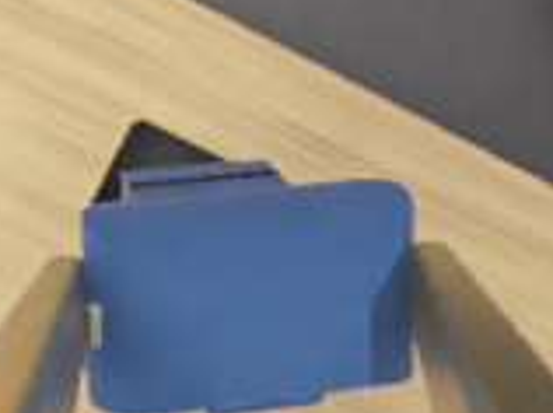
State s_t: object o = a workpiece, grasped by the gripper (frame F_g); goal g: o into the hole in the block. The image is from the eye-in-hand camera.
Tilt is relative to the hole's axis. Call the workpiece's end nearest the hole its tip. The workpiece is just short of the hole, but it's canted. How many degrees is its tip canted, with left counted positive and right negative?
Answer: +7°
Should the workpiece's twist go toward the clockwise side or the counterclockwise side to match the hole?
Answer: clockwise
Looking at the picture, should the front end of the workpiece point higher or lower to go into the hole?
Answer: lower
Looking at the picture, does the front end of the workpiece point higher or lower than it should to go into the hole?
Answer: higher
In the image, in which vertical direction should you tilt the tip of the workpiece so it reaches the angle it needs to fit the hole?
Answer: Down
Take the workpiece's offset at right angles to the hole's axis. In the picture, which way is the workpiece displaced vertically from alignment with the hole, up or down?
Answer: Up
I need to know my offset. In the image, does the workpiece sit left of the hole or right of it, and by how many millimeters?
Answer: Left of it, 1 mm
